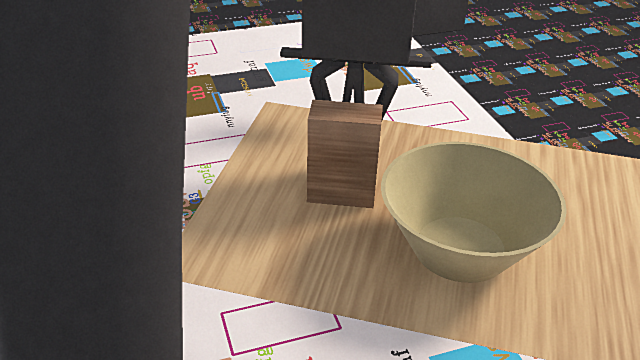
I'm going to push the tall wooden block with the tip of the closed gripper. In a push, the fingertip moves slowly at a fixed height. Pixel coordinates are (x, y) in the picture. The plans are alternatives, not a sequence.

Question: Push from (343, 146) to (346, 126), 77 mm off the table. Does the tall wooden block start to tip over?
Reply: Yes

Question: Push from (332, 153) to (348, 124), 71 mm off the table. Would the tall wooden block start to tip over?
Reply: Yes.
